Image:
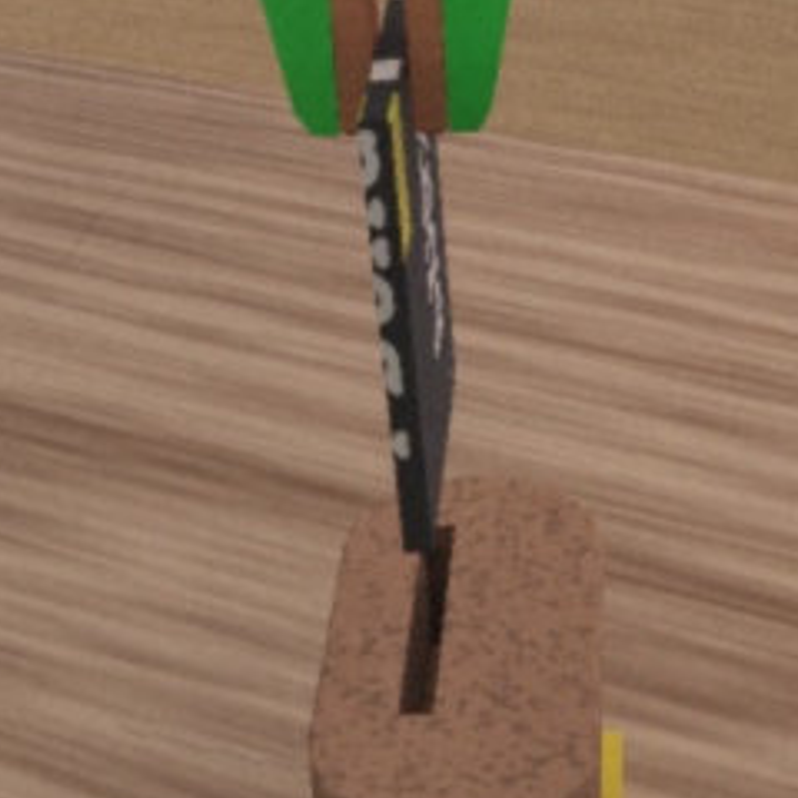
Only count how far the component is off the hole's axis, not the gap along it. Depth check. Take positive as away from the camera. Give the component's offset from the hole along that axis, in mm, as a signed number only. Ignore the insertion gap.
-1.3
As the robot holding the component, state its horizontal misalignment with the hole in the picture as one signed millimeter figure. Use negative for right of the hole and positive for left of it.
-1.0 mm
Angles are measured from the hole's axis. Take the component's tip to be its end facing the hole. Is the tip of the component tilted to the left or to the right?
The tip is tilted to the right.
